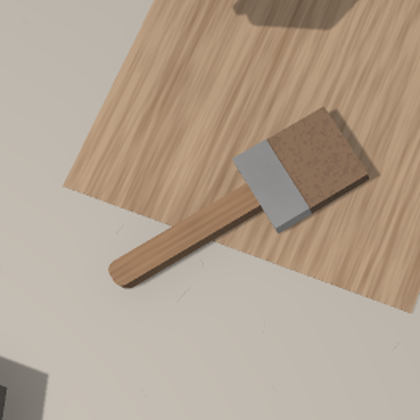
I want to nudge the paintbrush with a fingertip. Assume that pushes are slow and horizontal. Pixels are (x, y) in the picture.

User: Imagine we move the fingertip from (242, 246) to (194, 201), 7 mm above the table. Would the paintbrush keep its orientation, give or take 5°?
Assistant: No
